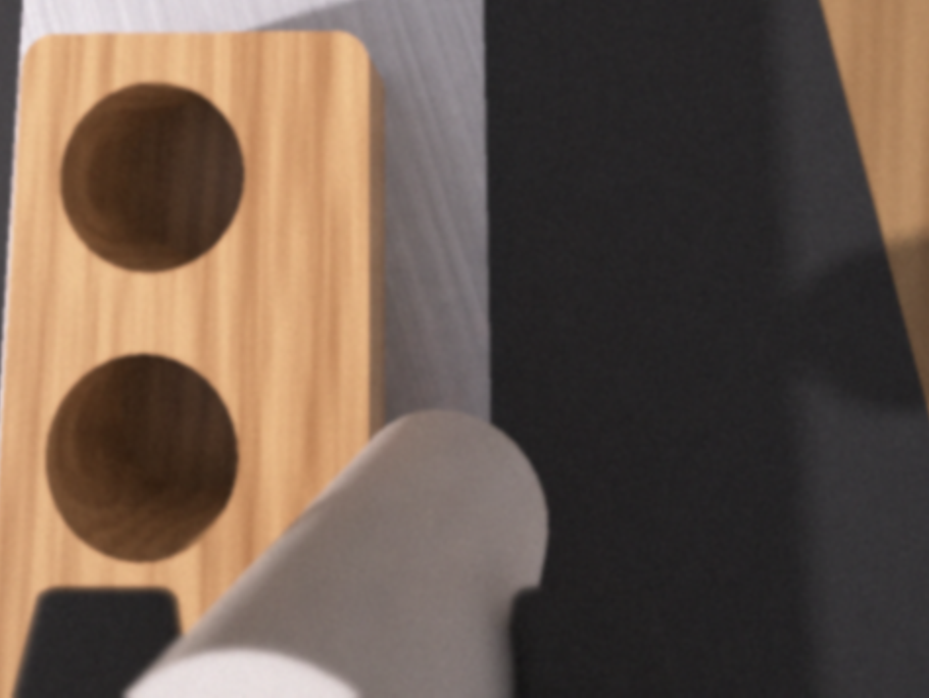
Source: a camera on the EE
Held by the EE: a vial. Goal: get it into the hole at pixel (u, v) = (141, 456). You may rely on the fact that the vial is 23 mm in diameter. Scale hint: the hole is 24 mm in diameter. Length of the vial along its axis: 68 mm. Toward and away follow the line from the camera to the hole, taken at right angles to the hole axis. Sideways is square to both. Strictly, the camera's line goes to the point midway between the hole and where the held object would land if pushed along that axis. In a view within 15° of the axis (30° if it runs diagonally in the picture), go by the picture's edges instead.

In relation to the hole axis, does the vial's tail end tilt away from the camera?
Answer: Yes

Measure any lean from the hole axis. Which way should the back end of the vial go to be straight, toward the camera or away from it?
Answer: Toward the camera, by 4.3°.

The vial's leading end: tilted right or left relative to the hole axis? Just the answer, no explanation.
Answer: Right

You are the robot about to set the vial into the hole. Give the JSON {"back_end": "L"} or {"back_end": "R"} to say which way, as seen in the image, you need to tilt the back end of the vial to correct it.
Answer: {"back_end": "R"}

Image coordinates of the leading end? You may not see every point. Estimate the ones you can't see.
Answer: (446, 512)

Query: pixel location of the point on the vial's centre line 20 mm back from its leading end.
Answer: (415, 573)

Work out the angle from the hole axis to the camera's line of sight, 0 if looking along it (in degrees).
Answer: 20.2

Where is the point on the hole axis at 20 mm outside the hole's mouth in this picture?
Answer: (86, 505)

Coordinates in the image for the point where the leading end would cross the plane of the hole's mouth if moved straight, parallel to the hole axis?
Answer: (446, 508)
